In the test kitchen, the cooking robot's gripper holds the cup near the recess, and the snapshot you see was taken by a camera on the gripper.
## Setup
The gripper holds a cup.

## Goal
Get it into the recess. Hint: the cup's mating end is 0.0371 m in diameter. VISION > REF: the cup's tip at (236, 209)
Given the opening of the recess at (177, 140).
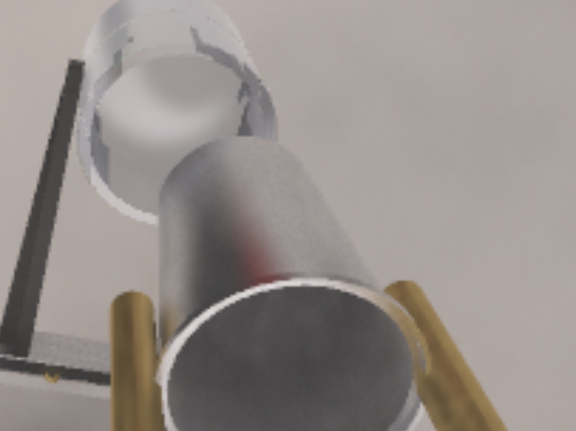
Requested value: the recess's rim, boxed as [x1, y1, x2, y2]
[90, 54, 264, 216]

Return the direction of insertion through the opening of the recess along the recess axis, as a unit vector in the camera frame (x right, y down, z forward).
[-0.03, -0.50, 0.86]

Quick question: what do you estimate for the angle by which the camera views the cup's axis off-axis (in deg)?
29.2

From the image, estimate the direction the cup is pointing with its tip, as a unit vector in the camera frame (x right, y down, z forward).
[-0.03, -0.50, 0.86]

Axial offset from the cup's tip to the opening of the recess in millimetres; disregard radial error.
28.4 mm

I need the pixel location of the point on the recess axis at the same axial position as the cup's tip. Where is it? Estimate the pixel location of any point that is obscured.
(186, 188)

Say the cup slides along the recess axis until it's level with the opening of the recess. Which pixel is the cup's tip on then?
(221, 159)

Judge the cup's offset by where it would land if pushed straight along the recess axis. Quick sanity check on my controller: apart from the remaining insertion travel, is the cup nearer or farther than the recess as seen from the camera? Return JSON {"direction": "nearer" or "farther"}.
{"direction": "farther"}

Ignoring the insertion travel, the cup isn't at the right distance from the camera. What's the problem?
It's too far from the camera.
